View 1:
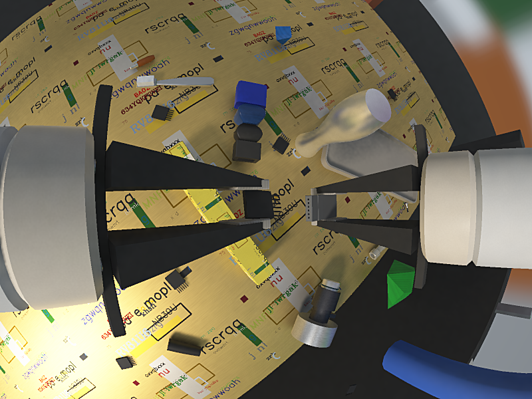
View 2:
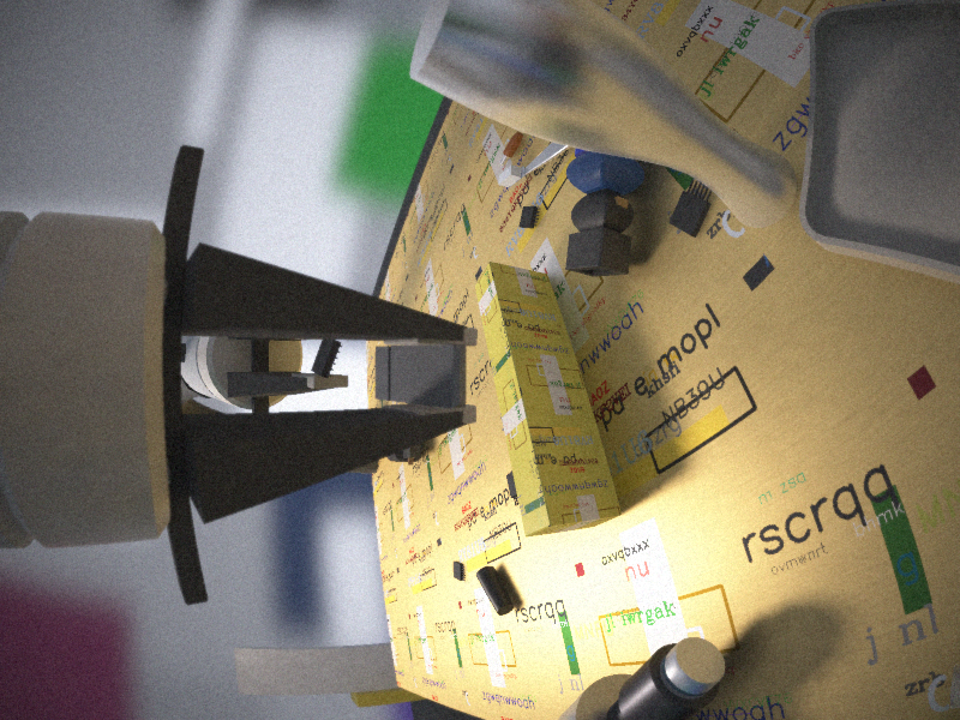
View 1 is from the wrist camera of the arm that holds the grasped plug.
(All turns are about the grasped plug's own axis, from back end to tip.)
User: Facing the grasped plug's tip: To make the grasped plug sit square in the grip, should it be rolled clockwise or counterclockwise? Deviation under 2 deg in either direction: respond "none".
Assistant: counterclockwise

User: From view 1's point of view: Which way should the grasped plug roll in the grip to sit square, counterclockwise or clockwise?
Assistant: clockwise

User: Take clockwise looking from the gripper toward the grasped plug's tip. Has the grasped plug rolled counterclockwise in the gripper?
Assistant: yes

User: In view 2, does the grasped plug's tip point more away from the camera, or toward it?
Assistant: toward
